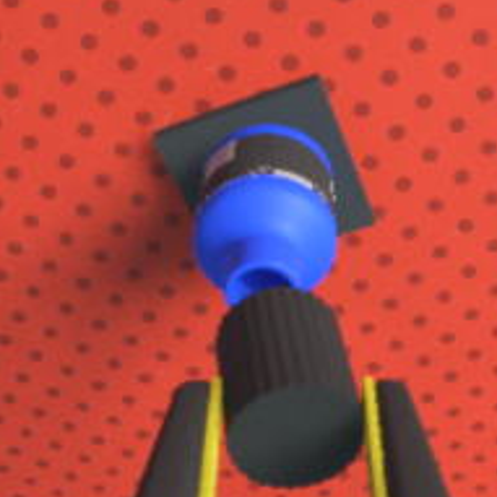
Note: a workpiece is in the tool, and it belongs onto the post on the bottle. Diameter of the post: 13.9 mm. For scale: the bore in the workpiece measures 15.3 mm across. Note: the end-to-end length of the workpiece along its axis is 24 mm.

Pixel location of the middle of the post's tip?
[262, 293]

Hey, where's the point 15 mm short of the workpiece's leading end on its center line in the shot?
[289, 399]

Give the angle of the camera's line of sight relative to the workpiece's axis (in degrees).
38

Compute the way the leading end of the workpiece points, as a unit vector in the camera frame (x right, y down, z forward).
[-0.13, -0.68, 0.73]

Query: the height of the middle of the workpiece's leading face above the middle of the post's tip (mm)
18

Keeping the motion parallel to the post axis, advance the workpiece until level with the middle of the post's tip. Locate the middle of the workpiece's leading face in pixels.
[278, 273]

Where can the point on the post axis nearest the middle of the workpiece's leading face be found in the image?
[259, 360]

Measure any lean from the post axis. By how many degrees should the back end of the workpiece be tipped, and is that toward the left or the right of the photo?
7°, toward the left.

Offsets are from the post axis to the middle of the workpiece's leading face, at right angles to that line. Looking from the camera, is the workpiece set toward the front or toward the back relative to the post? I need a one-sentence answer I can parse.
It is set toward the front.

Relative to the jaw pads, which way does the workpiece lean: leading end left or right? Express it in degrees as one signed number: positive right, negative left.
-7
